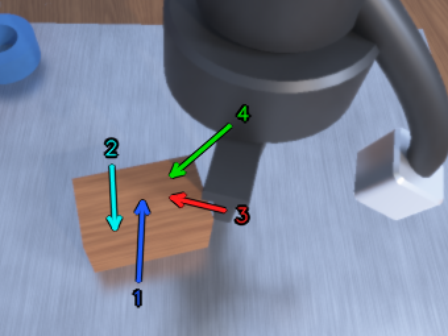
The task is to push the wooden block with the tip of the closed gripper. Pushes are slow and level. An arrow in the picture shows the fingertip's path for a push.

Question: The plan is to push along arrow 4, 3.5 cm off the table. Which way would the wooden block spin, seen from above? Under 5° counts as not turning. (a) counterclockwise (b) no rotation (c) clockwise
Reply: b
